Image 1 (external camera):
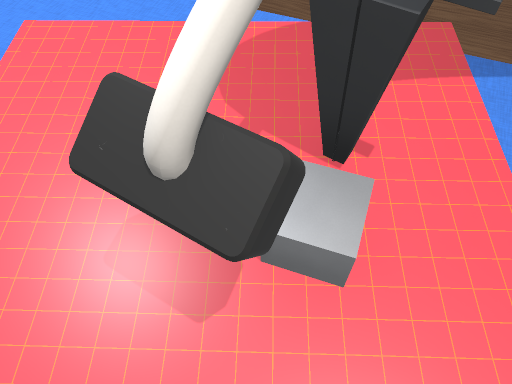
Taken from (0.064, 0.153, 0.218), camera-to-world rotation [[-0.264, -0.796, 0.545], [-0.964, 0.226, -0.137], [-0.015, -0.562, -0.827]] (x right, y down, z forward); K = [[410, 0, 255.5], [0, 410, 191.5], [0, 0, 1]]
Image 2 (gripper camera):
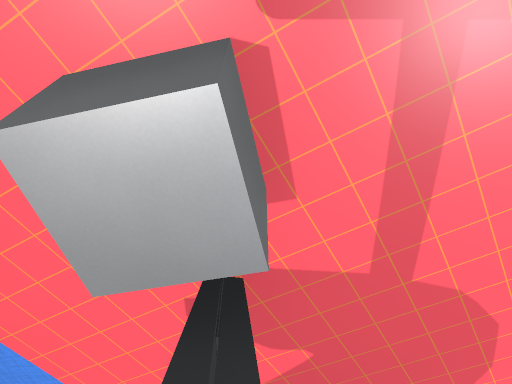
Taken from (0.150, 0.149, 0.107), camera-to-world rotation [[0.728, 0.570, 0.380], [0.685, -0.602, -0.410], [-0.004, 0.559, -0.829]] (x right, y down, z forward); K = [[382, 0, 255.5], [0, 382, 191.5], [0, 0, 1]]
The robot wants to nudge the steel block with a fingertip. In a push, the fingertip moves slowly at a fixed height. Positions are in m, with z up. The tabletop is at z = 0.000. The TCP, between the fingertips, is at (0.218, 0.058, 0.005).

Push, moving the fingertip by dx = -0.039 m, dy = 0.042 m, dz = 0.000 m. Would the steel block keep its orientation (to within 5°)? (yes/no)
no

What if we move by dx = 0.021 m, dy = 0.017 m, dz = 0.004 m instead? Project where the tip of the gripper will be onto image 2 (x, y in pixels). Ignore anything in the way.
(295, 299)
